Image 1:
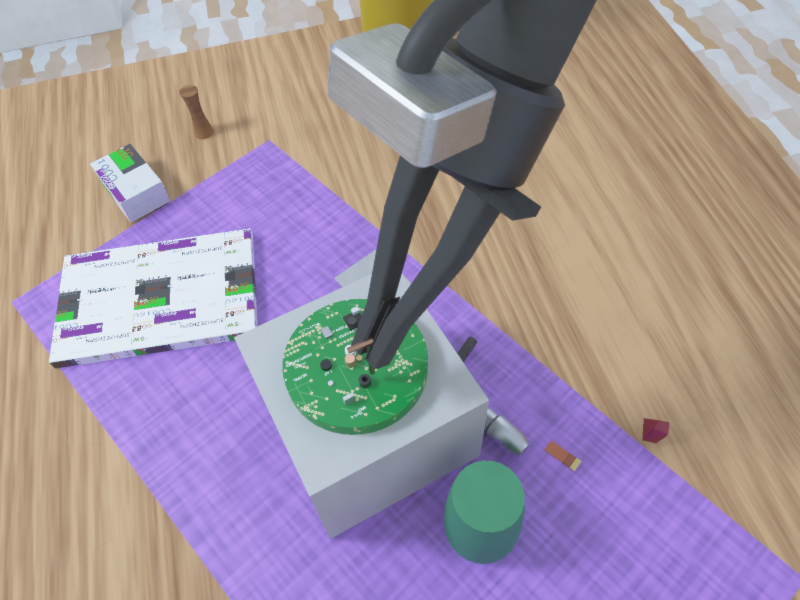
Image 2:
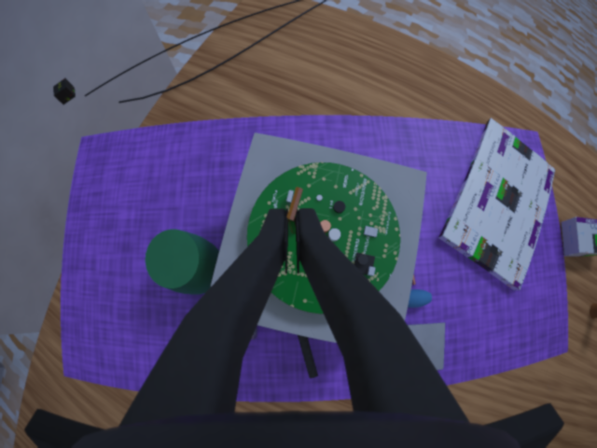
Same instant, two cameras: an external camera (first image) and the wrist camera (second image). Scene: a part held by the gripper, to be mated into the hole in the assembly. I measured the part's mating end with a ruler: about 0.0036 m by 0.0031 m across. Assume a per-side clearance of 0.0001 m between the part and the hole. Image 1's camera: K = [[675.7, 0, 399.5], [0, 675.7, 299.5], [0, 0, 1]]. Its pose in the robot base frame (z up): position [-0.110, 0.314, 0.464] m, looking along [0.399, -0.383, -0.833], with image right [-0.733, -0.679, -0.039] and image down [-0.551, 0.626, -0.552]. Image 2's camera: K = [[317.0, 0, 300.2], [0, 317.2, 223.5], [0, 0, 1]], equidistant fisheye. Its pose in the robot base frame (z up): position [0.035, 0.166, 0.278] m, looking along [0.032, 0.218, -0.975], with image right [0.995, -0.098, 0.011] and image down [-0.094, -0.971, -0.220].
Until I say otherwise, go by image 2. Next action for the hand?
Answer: Twist the part 3 degrees counterclockwise, as seen from its top. Shift the part 1 mm right and 5 mm up in the image. Then slide it straight in.
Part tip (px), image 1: (372, 372)
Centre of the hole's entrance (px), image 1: (364, 378)
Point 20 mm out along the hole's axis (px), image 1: (361, 362)
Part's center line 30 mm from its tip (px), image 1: (370, 347)
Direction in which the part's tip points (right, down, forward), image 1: [0.01, 0.54, 0.84]
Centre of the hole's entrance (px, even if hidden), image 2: (295, 222)
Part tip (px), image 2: (294, 231)
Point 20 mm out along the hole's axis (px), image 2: (295, 213)
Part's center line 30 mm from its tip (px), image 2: (291, 219)
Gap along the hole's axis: 2 mm
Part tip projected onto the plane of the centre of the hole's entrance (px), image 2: (294, 232)
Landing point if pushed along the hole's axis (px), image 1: (372, 374)
